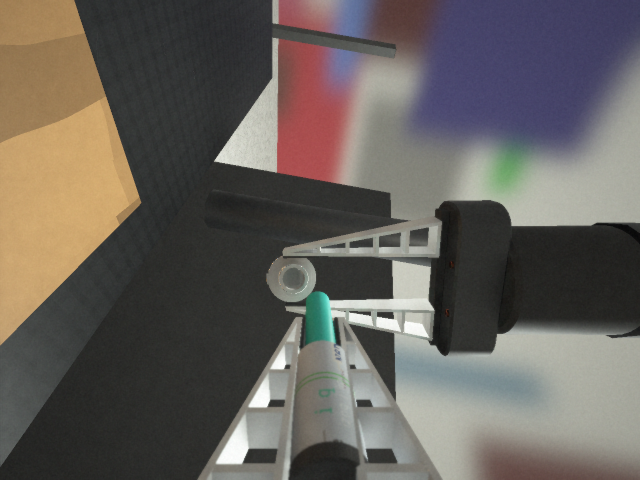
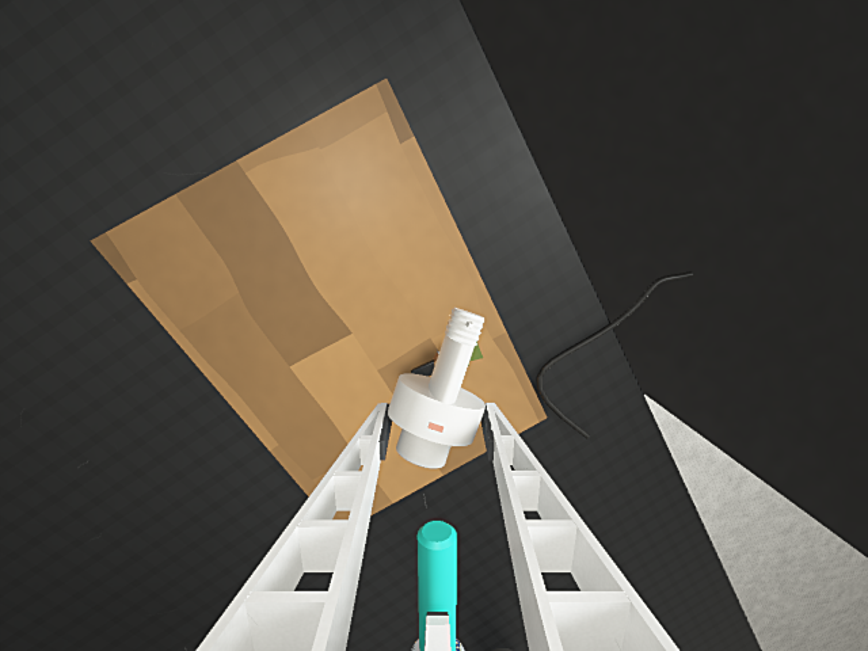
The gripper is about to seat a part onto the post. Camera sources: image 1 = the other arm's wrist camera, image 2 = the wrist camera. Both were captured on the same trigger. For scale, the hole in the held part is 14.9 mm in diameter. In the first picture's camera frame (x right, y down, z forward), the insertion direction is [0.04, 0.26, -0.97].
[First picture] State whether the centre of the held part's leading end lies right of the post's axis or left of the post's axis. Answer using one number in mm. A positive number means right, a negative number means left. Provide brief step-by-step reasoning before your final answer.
Leading end at [293, 278], post at [317, 301]
Gap along the axis ≈ 21.5 mm
Pushed straight on, it lands at [292, 292]
Its miss has a component of 25.4 px left
Scale that way ≈ 1.65 px/mm
Offset = 25.4 / 1.65 = 15.4 mm
So: -15.4
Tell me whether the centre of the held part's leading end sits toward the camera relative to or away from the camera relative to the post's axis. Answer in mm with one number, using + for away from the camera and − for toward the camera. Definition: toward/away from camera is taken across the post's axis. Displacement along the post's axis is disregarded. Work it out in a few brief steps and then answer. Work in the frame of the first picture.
The first picture: leading end at [293, 278], post at [317, 301]
The second picture: leading end at [420, 455], post at [436, 531]
Let g be the gap along the axis, d the offset away from the first picture's camera, and s the offset to the right in the first picture
s ≈ -15.4 mm
In the first picture it looks 15.7 mm out along the axis: 0.44 g - 0.89 d - 0.08 s = 15.7
In the second picture it looks 26.2 mm out along the axis: 0.76 g + 0.03 d - 0.64 s = 26.2
Solving: g = 21.7 mm, d = -5.5 mm
So: -5.5
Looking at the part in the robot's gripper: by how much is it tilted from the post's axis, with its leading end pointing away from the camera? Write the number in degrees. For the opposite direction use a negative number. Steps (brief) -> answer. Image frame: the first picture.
Leading end at [293, 278]
50 mm back along its center line: [288, 275]
If it were straight, that would be at [296, 255]
The difference has a component of 18.5 px away from the camera
At about 1.14 px/mm, that's 18.5 / 1.14 = 16.2 mm
Its tail end leans asin(16.2 / 50) = 19° that way, so its leading end points toward the camera
So: -19
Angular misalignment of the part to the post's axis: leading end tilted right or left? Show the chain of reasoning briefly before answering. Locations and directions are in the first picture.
Leading end at [293, 278]
50 mm back along its center line: [288, 275]
If it were straight, that would be at [296, 255]
The difference has a component of 7.6 px left
At about 1.21 px/mm, that's 7.6 / 1.21 = 6.3 mm
Its tail end leans asin(6.3 / 50) = 7° that way, so its leading end points right
So: right
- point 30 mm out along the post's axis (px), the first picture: [316, 281]
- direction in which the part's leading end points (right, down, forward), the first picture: [0.17, -0.07, -0.98]
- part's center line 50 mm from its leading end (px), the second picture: [461, 332]
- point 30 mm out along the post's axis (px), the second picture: [436, 456]
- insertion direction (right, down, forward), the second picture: [0.01, 0.97, 0.24]
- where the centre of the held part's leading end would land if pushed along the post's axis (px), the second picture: [421, 503]
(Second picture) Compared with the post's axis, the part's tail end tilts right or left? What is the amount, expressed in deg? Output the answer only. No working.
right, 19 deg
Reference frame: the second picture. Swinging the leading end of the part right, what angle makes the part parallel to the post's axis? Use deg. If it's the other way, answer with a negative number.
19
